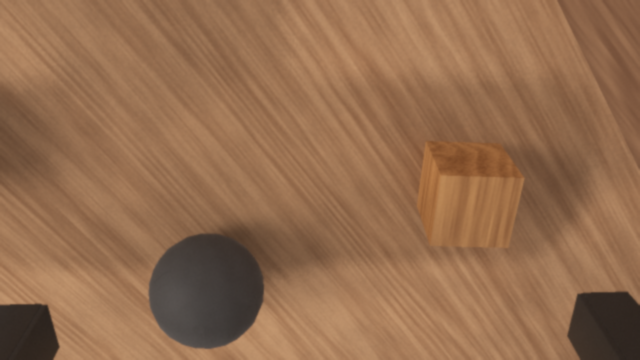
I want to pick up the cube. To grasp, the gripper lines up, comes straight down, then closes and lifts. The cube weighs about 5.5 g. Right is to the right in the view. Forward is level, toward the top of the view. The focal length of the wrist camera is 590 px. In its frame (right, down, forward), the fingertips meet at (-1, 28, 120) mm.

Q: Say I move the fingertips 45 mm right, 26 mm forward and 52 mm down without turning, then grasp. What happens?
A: The fingers miss it, and close on air.
